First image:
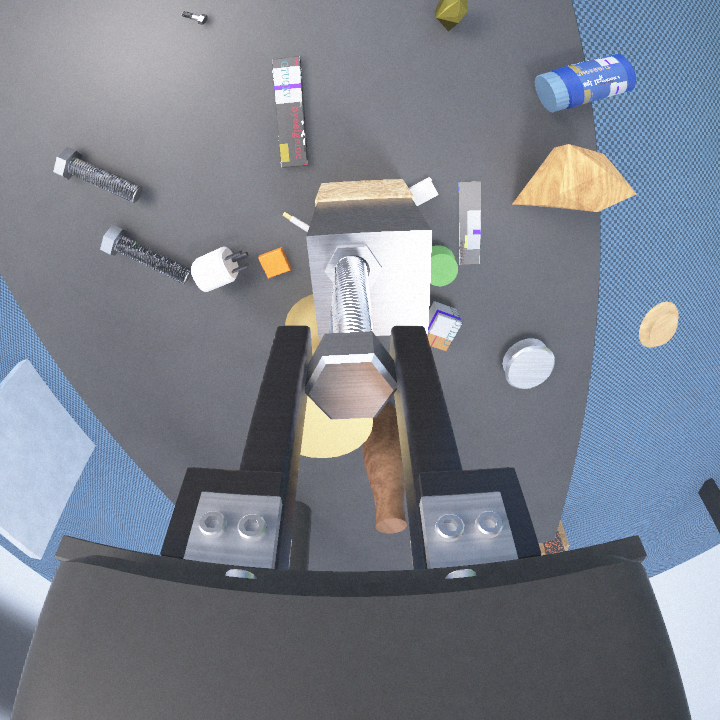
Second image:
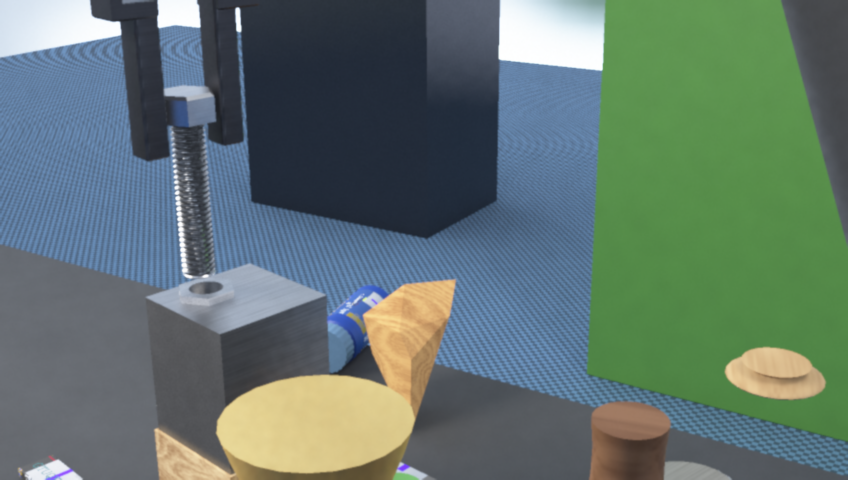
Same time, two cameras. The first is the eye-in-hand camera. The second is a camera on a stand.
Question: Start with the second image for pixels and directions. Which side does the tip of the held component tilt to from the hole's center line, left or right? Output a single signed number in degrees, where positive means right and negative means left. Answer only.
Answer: 0
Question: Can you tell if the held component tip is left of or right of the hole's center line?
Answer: Left
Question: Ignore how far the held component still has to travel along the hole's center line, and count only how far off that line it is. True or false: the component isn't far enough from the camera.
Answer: False
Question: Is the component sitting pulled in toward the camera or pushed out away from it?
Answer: Pushed out away from the camera, 2.0 mm.
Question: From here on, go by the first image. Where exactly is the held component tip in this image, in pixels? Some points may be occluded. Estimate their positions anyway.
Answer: (350, 270)
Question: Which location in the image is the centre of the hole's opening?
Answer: (353, 270)
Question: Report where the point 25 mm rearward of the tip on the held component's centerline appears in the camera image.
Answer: (350, 293)
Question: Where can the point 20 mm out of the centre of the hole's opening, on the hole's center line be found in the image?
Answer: (353, 287)
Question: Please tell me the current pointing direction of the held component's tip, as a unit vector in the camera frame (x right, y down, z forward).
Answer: [0.00, -0.59, 0.81]
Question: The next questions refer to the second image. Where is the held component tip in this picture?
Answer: (199, 273)
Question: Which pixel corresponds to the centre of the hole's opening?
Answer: (206, 287)
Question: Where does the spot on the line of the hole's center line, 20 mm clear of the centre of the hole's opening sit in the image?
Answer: (202, 248)
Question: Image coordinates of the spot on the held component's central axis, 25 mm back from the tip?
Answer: (195, 224)
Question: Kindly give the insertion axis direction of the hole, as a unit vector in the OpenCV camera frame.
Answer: [0.01, 0.94, 0.34]
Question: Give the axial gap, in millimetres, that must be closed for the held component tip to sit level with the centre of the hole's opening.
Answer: 6.8 mm
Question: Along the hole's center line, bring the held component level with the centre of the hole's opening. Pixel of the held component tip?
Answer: (200, 286)
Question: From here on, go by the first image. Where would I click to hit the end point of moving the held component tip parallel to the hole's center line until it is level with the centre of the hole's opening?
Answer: (350, 264)
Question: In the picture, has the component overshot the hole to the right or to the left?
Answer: It has overshot to the left.
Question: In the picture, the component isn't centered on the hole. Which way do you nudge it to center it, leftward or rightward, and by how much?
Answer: Rightward, 1.3 mm
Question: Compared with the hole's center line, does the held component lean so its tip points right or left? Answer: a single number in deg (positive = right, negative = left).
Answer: 0
